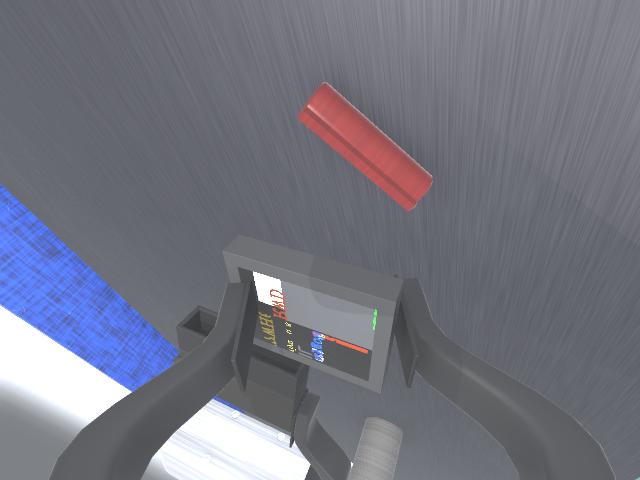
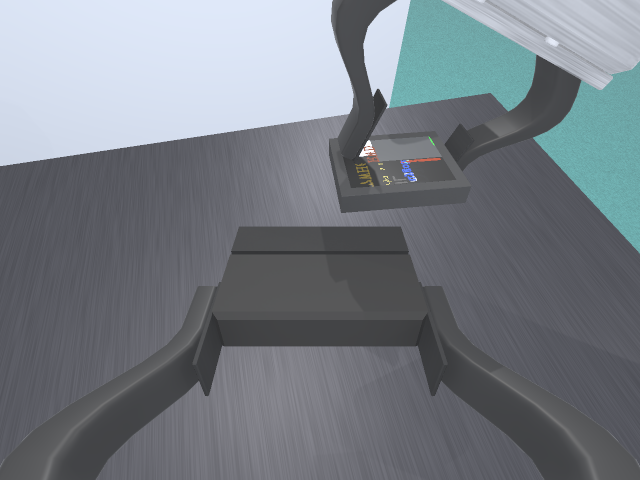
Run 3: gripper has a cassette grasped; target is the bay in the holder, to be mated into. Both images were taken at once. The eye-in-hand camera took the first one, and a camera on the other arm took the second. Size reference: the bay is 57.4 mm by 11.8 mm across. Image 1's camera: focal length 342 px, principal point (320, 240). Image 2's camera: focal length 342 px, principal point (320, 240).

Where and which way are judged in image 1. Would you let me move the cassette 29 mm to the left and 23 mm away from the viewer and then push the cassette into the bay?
Not yet. Swing the cassette's back end 8° to the right and 5° away from the viewer, pivoting on its leading end. Then make that move, and slide it straight in.
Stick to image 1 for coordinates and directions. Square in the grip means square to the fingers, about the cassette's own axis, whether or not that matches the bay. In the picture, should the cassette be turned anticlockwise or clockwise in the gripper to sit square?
anticlockwise
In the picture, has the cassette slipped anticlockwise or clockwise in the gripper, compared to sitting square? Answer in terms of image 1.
clockwise
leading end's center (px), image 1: (313, 355)
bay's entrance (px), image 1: (243, 338)
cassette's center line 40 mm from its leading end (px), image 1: (309, 281)
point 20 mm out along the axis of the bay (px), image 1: (243, 306)
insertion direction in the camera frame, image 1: [-0.11, 0.83, 0.54]
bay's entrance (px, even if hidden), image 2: (319, 242)
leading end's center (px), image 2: (405, 199)
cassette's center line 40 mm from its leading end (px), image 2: (384, 149)
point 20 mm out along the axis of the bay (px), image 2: (319, 214)
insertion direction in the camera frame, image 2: [0.00, 0.61, -0.79]
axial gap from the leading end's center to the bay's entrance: 19 mm
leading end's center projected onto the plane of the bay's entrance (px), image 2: (415, 225)
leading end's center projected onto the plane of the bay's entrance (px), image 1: (309, 384)
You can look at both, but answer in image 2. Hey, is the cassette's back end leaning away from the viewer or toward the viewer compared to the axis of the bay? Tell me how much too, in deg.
toward, 9°
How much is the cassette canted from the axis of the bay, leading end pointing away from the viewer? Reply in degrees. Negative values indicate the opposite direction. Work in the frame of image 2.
9
